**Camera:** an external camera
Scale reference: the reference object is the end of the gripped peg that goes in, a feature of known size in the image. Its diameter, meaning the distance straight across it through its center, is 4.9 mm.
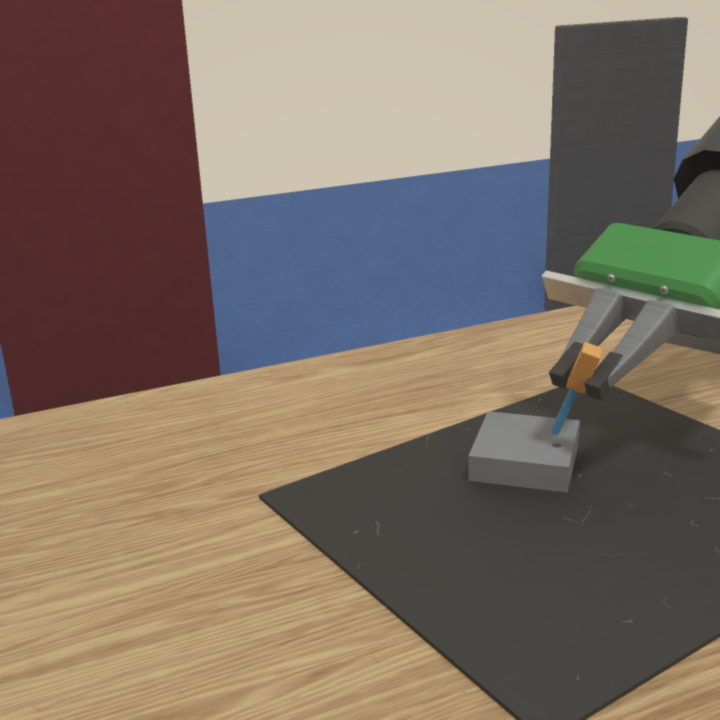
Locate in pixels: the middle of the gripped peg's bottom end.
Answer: (554, 432)
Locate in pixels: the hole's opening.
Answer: (556, 445)
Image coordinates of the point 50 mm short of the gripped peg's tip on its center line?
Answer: (584, 367)
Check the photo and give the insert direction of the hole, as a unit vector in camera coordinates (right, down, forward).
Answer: [0.04, 0.92, 0.38]
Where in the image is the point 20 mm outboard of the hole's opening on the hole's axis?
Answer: (558, 414)
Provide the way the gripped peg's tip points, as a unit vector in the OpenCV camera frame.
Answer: [-0.20, 0.76, 0.62]
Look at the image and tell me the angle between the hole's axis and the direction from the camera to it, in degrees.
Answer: 62°
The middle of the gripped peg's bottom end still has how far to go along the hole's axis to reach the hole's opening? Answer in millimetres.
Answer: 7 mm
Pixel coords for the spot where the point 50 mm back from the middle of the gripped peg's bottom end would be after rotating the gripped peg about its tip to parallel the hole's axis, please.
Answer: (558, 352)
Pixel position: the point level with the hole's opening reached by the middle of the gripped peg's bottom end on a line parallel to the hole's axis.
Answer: (554, 443)
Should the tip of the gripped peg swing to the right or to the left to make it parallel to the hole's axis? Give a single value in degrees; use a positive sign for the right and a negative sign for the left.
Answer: 17
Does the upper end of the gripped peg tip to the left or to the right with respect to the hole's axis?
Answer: Right
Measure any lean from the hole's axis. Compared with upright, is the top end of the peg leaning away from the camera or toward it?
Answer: toward
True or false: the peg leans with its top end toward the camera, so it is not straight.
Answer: True
